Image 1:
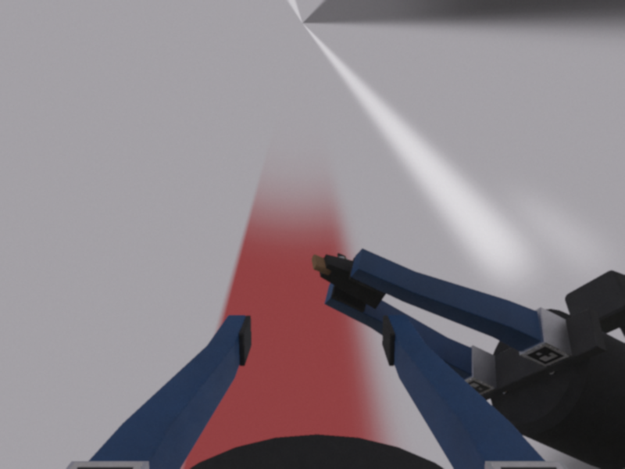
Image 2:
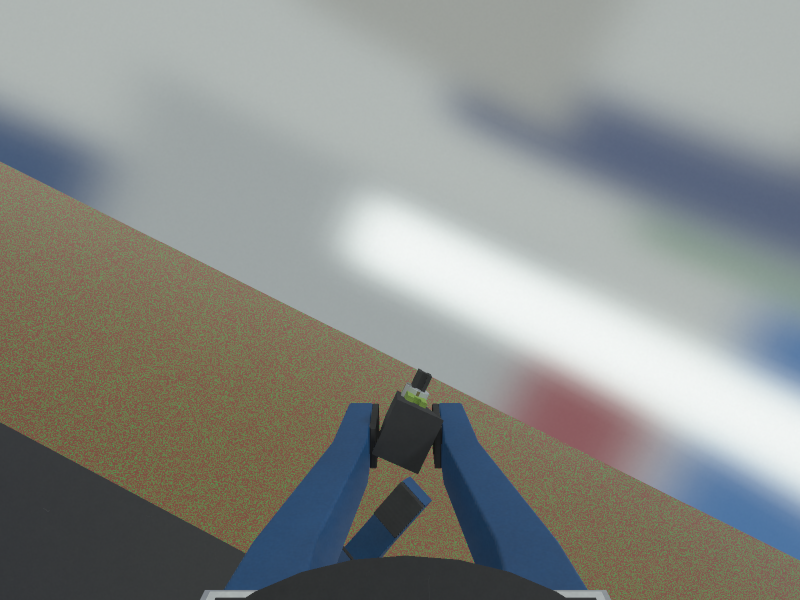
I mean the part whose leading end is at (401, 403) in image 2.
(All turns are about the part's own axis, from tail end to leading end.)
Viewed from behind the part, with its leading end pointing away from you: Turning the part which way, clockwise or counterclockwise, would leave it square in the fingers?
Counterclockwise
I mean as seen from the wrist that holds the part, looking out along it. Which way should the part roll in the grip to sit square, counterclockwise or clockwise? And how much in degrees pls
Counterclockwise, 25°
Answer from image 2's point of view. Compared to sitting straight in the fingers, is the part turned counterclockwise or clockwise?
Clockwise
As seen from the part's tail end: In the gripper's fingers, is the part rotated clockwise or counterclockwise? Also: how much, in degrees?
Clockwise, 25°
